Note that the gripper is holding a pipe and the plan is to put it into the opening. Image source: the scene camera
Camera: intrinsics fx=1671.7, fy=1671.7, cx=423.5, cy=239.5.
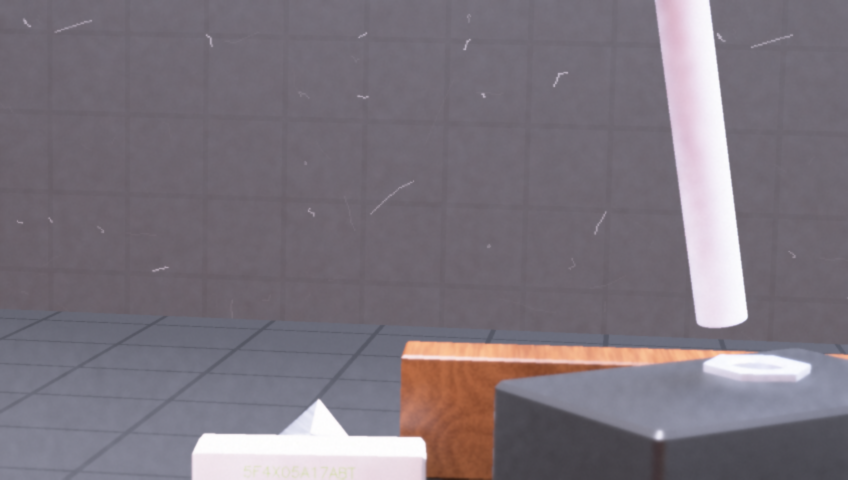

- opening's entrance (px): (757, 364)
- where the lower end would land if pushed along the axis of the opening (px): (719, 363)
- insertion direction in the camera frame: [-0.02, 0.99, 0.12]
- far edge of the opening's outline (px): (757, 359)
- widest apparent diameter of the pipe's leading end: 50 px
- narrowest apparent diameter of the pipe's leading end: 16 px
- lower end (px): (721, 319)
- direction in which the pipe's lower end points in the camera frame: [0.16, 0.95, 0.25]
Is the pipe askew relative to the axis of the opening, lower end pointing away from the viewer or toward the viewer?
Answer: away
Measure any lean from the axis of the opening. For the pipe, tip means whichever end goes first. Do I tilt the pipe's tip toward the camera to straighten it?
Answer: Yes.
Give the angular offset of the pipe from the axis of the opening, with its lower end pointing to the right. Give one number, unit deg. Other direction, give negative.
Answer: 9
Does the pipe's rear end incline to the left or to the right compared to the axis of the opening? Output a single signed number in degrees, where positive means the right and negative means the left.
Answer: -9
